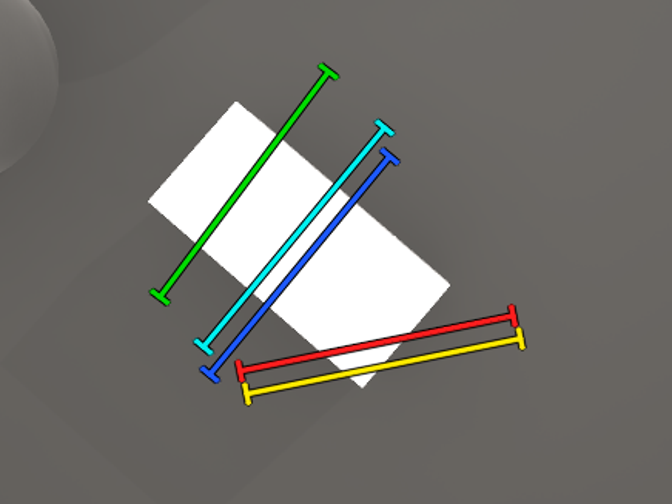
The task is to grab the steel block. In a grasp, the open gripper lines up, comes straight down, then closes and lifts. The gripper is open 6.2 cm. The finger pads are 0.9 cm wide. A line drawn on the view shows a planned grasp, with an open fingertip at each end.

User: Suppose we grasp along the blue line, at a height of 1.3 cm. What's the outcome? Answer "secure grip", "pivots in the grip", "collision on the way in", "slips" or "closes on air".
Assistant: secure grip
